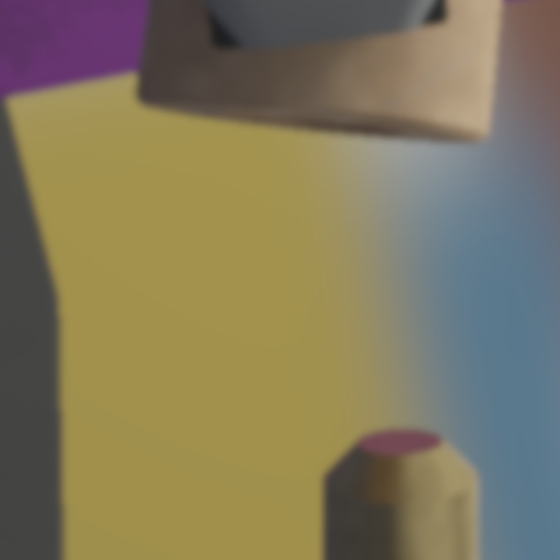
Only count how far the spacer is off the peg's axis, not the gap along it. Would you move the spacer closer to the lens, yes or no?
No

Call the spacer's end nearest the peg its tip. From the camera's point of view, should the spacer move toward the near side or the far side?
Toward the far side.

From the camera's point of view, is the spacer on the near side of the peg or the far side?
The near side.

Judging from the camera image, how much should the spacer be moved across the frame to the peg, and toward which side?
4 mm toward the right

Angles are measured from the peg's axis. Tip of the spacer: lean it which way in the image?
Right

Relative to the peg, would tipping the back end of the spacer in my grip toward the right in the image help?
No

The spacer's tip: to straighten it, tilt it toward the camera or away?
Away, by 10°.

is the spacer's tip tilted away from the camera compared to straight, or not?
no

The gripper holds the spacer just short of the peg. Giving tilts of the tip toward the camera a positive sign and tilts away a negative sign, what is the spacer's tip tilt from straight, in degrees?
+10°
